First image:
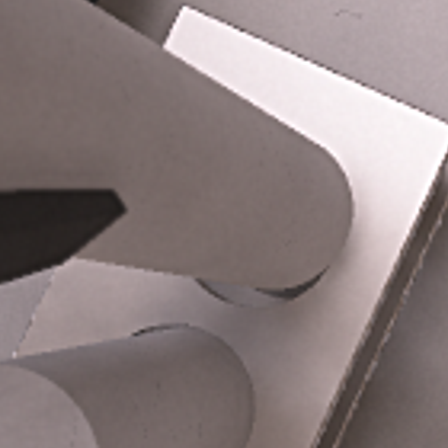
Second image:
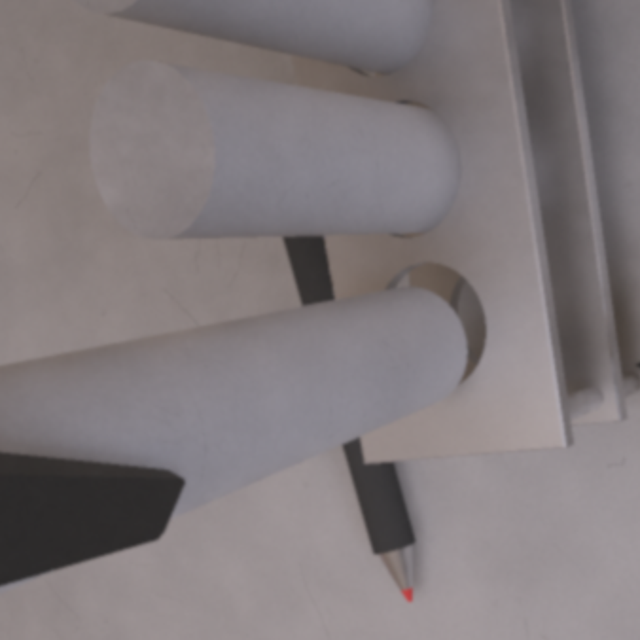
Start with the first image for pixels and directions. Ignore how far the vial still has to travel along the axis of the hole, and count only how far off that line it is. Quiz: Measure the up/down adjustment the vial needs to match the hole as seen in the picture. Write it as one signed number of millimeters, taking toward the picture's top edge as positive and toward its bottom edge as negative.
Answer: -1.8 mm
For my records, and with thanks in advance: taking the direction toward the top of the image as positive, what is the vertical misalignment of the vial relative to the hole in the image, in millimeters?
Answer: +1.8 mm
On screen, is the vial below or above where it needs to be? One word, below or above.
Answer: above
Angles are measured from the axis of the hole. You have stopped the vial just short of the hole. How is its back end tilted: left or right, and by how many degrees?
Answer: Left, 3°
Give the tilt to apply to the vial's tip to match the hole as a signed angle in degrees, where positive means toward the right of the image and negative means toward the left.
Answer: -3°
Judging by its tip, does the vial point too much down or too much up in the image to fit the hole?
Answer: down
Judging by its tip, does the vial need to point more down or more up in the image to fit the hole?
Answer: up
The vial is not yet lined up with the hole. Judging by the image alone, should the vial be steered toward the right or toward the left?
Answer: Toward the left
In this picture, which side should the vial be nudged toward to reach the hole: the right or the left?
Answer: It should be nudged toward the left.
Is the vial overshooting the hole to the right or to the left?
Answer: right
